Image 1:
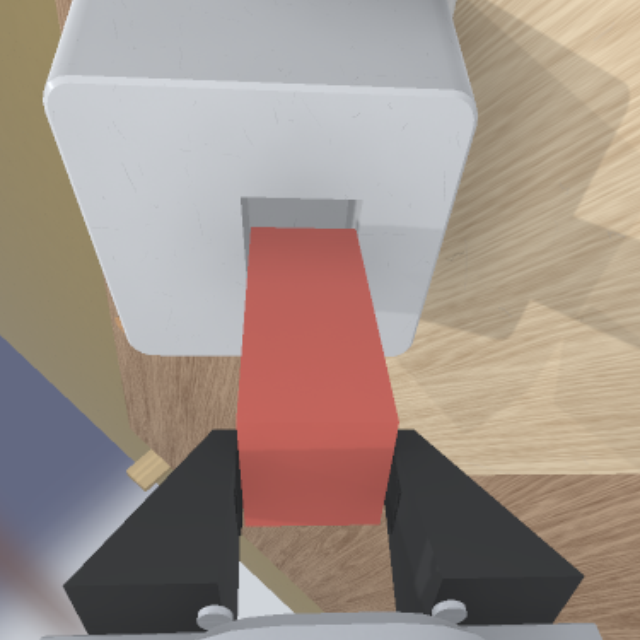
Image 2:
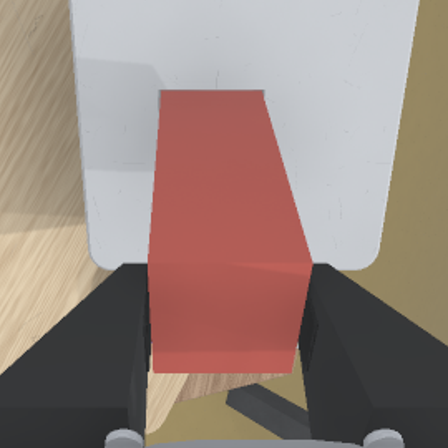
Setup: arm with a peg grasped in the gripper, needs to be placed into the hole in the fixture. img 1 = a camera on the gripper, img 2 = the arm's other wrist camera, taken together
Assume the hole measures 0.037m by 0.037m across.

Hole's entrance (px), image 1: (300, 249)
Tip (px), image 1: (302, 278)
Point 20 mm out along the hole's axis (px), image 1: (302, 293)
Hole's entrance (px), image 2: (210, 144)
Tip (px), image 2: (209, 137)
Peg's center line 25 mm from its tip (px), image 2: (212, 173)
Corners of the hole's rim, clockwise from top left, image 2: (157, 89), (264, 89), (258, 195), (159, 195)
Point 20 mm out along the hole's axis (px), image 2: (212, 154)
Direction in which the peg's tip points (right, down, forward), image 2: [0.00, -0.66, 0.75]
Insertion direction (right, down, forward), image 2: [0.00, -0.42, 0.91]
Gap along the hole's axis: 9 mm
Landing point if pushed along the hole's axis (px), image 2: (208, 133)
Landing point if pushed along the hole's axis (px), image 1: (302, 258)
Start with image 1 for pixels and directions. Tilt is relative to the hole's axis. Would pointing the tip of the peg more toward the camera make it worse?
No
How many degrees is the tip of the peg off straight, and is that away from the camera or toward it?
16°, away from the camera
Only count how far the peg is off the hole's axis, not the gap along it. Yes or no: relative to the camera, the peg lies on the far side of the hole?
Yes
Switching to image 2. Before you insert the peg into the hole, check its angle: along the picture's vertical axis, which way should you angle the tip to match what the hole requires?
Down
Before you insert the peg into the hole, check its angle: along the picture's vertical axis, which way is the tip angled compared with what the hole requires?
Up
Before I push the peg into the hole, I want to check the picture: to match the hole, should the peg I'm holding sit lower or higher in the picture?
lower
